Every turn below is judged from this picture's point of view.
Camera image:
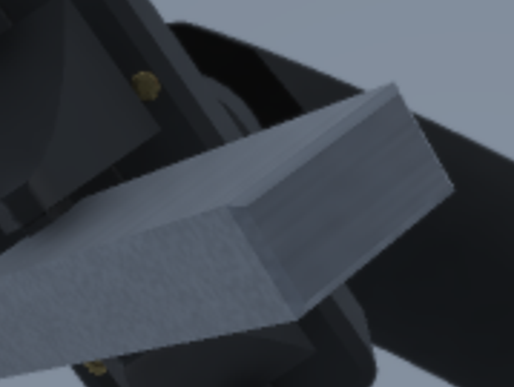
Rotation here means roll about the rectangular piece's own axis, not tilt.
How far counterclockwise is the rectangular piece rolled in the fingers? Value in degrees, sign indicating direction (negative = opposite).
0
